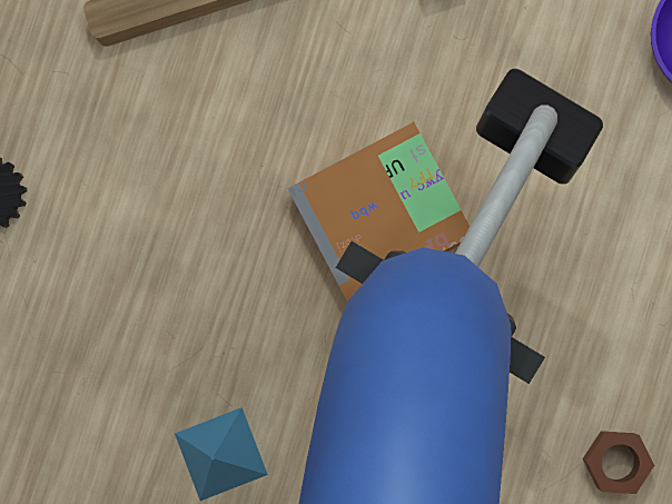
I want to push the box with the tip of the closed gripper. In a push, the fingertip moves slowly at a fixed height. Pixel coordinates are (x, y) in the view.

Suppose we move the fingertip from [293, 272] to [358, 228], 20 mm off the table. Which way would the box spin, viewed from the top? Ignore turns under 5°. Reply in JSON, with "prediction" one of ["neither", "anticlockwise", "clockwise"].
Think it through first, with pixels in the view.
In the view, it goes mostly right.
The center of mass is at [381, 213].
The push's line passes through the center of mass.
Pushing right, through the center of mass, slides it with almost no turn.
Answer: {"prediction": "neither"}
